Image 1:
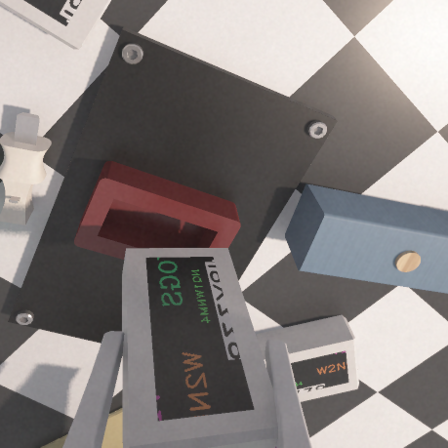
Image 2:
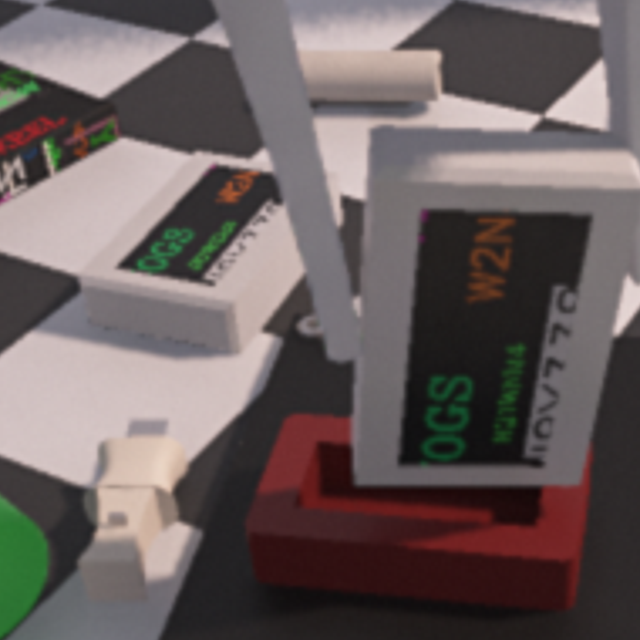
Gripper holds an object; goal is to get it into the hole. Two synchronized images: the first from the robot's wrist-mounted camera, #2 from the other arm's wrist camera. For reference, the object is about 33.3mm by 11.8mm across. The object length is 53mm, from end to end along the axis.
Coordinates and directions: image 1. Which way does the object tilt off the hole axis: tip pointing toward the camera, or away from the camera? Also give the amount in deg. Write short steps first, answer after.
If it were straight, the object would be seen about 44° from end-on
It's seen about 48° from end-on
Its rear end leans 48 - 44 = 4° away from the camera, so its tip points toward the camera
=> toward, 4 degrees
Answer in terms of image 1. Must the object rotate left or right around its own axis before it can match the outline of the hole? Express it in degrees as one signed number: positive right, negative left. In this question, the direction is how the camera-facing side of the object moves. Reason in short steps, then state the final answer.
Across its tip, its midline runs from [128, 258] to [219, 257]
Matched to the hole, that would run from [130, 250] to [215, 266]
So it's rolled about 14° left
=> 14
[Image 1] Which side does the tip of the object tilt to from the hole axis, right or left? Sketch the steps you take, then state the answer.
Tip at [175, 258]
50 mm back along its center line: [204, 442]
If it were straight, that would be at [178, 436]
The difference has a component of 26.2 px right
At about 4.72 px/mm, that's 26.2 / 4.72 = 5.6 mm
Its rear end leans asin(5.6 / 50) = 6° that way, so its tip points left
=> left
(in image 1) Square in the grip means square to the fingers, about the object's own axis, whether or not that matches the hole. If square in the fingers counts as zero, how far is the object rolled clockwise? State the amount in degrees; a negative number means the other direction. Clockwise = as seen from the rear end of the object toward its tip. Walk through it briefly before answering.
Across its tip, its midline runs from [128, 258] to [219, 257]
Square in the fingers, that would run from [127, 264] to [220, 252]
So it's rolled about 9° clockwise
=> 9
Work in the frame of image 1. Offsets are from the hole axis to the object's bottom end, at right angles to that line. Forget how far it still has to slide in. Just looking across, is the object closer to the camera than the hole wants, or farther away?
farther away
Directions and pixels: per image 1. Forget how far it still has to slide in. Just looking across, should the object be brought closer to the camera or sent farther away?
closer
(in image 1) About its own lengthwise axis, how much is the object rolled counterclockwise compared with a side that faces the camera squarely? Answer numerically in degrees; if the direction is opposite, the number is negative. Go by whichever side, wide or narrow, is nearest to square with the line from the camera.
-16
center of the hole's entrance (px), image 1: [158, 233]
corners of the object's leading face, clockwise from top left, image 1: [129, 248], [222, 247], [216, 267], [126, 269]
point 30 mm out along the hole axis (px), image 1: [155, 311]
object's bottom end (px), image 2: [463, 464]
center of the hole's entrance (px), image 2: [422, 482]
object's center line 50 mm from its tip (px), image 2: [504, 169]
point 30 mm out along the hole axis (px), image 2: [413, 321]
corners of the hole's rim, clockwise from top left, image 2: [316, 440], [548, 459], [536, 527], [293, 506]
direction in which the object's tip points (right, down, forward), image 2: [-0.09, 0.68, 0.72]
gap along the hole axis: 6.4 mm
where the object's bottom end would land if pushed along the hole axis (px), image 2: [464, 495]
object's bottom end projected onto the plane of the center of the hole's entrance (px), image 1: [174, 244]
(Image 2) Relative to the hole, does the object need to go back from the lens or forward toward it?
Back from the lens, 3.5 mm.
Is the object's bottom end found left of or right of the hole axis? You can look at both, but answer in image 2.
right
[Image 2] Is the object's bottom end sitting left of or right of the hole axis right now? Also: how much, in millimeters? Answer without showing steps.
right, 6.4 mm
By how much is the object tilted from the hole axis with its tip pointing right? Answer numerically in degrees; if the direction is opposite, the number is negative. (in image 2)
-7
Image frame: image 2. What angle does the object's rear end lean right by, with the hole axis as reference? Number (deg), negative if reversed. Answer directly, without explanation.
7
